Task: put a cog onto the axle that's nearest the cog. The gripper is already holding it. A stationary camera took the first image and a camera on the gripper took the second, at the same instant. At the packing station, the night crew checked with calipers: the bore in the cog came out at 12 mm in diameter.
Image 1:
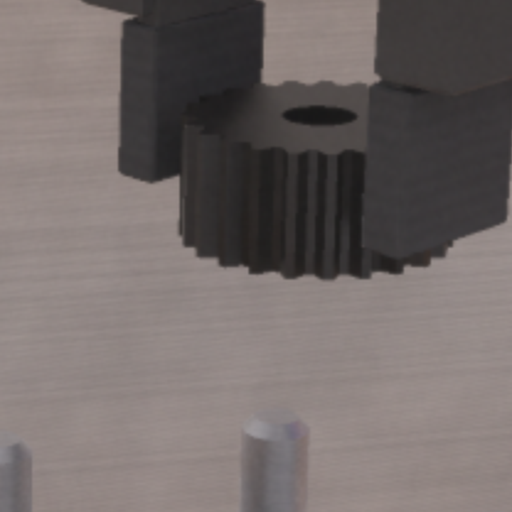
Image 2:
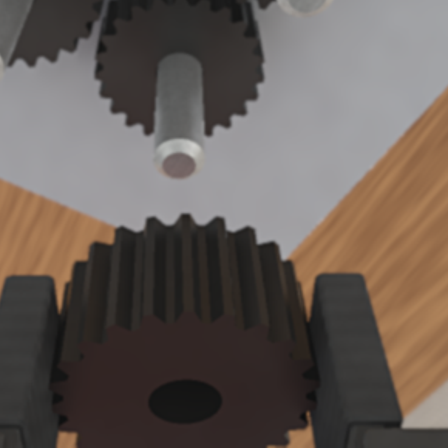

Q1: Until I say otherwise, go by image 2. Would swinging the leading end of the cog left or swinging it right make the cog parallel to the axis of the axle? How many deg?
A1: 1° right
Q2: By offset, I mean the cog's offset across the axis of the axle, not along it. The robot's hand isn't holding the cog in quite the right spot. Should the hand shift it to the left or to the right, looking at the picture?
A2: It should shift it to the left.
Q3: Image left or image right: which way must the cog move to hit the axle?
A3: Image left
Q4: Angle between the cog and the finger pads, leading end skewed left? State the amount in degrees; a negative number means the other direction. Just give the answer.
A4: 1
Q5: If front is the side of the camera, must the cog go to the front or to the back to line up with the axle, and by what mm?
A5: To the front, 9 mm.
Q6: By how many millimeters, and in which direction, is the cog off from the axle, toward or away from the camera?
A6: 9 mm away from the camera
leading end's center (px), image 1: [315, 237]
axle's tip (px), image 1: [276, 416]
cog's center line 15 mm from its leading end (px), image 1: [318, 147]
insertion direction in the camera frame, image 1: [0.00, 0.94, 0.35]
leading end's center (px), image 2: [182, 301]
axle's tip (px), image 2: [179, 165]
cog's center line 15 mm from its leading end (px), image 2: [184, 373]
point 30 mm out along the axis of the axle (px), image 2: [178, 274]
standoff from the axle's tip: 29 mm
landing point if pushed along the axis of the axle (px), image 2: [182, 196]
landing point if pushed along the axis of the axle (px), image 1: [307, 401]
